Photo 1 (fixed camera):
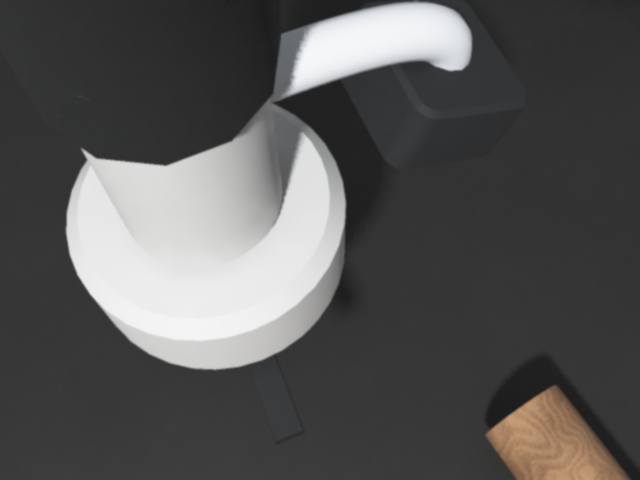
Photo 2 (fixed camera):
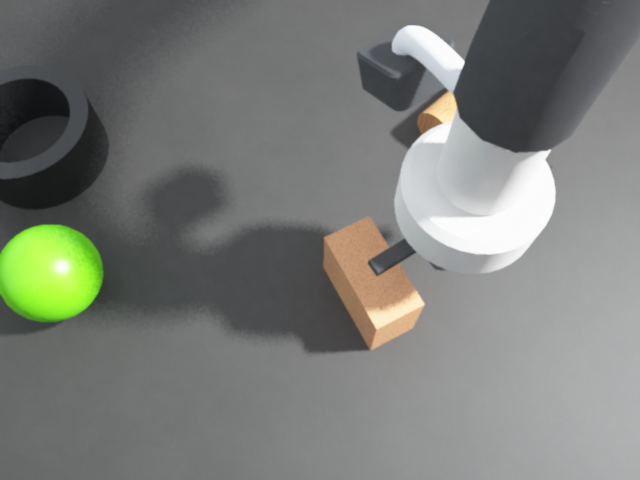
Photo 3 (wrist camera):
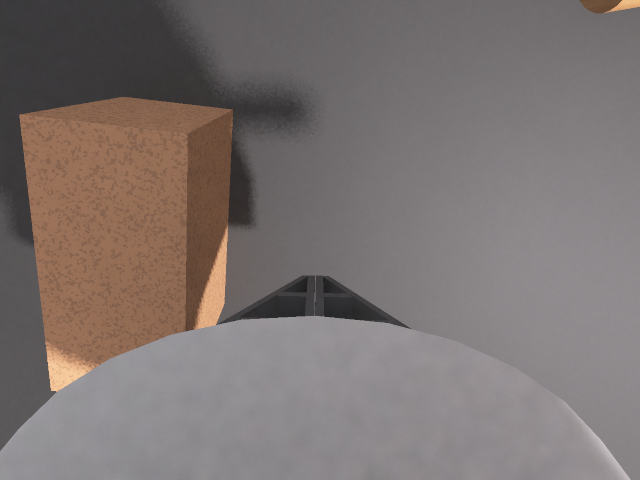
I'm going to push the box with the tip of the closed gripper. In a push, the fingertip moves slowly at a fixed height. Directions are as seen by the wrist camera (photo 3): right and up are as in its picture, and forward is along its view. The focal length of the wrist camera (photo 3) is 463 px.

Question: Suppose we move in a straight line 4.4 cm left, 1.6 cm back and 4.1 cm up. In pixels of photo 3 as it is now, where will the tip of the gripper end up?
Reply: (136, 144)

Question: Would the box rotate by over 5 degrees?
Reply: Yes.

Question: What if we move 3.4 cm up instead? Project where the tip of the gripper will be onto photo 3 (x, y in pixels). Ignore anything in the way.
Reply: (314, 182)

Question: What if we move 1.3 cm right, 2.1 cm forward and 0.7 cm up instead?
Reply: (356, 271)
